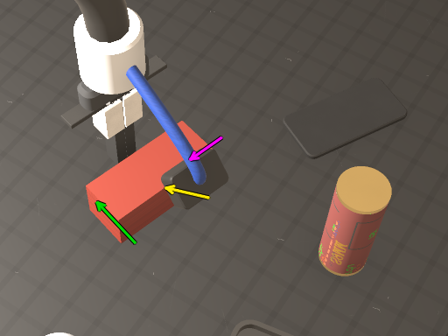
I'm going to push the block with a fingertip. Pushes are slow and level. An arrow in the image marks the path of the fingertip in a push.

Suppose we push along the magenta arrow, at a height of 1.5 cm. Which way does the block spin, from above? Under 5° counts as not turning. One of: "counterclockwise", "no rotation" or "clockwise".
no rotation

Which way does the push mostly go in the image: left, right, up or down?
left

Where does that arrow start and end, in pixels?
From (221, 137) to (190, 159)
